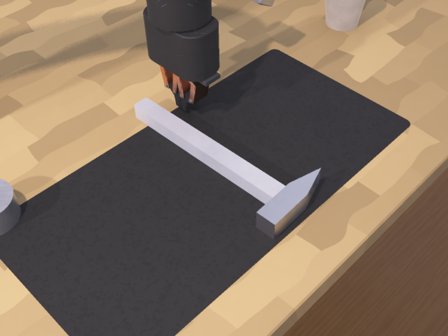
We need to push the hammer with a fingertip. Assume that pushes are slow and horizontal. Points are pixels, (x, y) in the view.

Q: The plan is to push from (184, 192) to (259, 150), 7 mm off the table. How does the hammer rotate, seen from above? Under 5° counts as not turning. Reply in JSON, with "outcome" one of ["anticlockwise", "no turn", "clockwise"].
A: {"outcome": "clockwise"}
